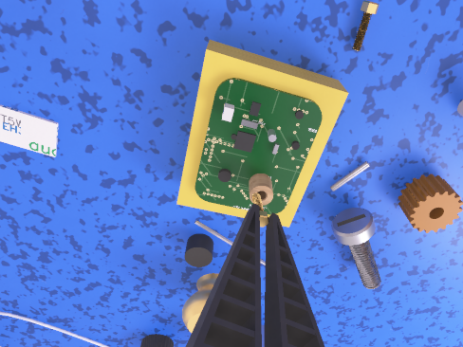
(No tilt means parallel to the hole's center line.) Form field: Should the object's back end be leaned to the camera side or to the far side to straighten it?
The back end should be leaned 4° to the camera side.
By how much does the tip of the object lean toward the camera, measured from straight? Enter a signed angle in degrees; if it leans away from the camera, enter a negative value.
4°
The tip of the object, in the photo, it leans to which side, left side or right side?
left
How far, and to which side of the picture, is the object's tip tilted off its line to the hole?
5° to the left
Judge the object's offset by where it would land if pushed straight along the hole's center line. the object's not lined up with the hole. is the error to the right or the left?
to the left
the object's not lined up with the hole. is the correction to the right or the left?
to the right
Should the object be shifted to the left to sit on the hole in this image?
No
